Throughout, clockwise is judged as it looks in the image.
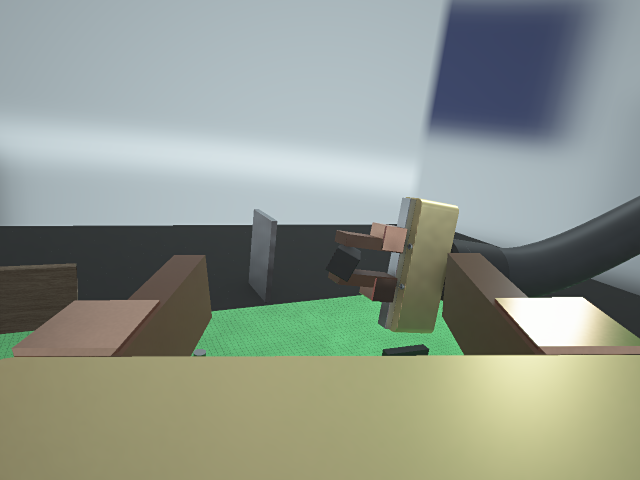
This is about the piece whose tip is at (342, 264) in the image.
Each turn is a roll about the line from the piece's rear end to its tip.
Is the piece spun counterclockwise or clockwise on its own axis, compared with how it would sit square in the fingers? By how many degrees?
19° clockwise
